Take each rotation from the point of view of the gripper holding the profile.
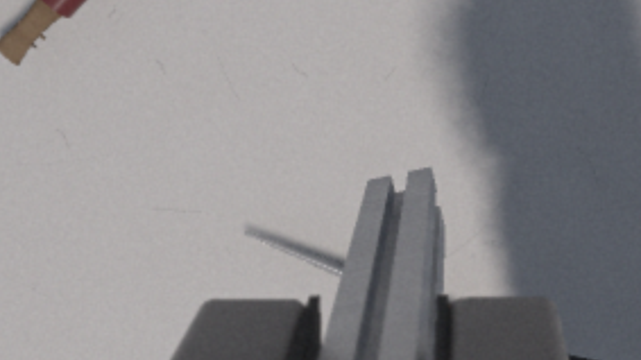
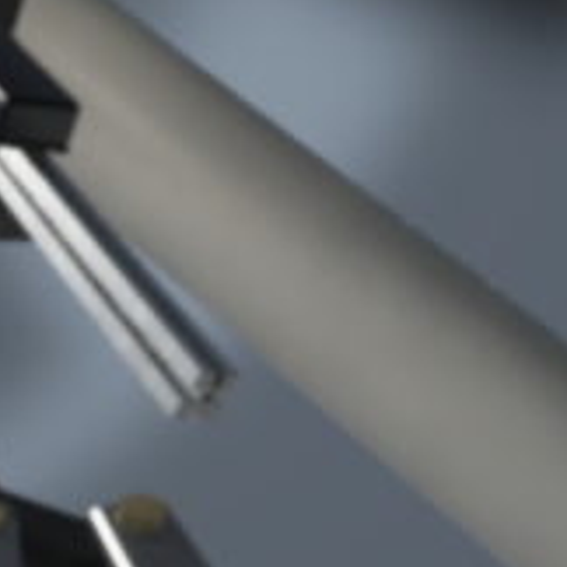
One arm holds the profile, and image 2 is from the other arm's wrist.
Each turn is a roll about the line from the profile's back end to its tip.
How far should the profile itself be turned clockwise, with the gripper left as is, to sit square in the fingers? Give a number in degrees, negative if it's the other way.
11.8
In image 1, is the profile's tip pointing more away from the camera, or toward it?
Away
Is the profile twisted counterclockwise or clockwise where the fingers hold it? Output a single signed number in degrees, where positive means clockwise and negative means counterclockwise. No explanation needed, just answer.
-11.8
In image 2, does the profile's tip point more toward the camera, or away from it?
Toward
